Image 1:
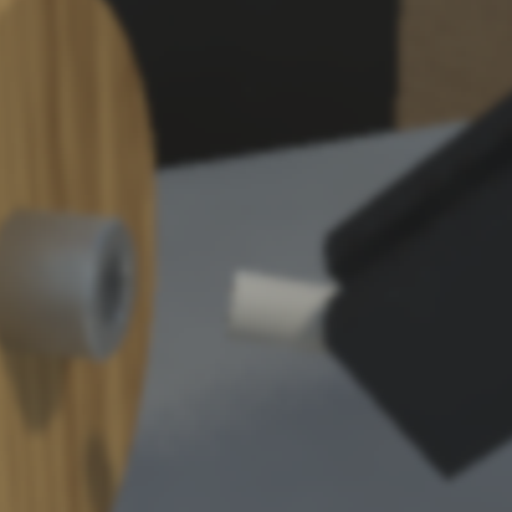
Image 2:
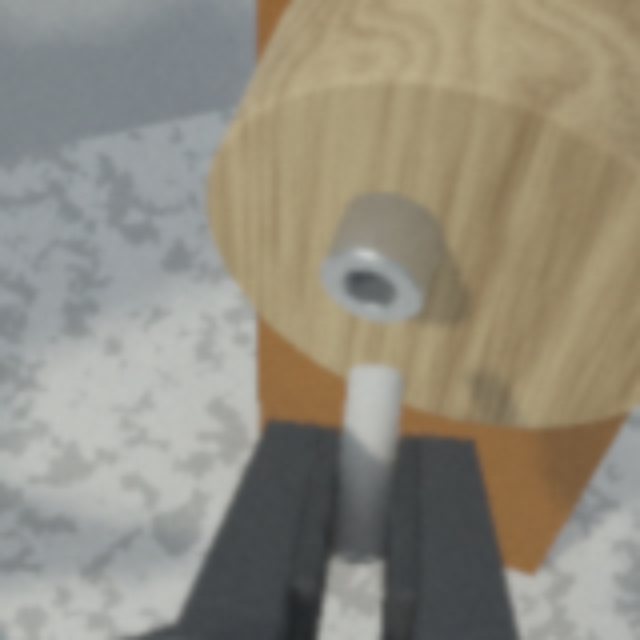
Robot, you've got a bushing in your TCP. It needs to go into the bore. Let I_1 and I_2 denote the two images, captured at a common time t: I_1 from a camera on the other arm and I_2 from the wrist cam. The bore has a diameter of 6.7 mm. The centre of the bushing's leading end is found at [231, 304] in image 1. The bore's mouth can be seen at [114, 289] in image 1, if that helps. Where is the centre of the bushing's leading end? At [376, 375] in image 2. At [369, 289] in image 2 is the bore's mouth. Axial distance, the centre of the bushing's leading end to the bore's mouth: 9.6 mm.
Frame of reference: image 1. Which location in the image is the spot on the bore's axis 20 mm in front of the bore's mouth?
[335, 312]

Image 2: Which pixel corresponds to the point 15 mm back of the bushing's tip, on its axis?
[363, 500]

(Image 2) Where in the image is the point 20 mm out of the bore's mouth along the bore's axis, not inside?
[314, 431]

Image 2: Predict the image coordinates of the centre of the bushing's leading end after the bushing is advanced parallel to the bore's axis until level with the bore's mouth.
[400, 309]

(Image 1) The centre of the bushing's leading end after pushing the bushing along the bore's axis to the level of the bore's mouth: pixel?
[129, 294]

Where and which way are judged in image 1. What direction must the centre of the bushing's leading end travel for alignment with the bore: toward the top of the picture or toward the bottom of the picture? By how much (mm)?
0.3 mm up

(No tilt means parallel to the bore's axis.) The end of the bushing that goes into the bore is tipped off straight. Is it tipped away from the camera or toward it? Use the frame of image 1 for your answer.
toward

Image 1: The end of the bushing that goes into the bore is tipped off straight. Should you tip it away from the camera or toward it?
away

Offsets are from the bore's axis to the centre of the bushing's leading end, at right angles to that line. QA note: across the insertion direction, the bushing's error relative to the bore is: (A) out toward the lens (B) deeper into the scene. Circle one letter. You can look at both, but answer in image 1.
B

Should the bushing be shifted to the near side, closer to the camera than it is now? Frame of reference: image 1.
Yes

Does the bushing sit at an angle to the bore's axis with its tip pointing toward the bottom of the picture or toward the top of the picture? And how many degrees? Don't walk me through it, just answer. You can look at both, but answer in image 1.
4° up

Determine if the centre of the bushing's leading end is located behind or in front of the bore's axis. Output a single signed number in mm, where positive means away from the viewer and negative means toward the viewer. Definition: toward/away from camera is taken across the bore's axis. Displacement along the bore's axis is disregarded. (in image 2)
+1.6

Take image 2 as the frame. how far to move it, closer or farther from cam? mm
closer, 1.6 mm
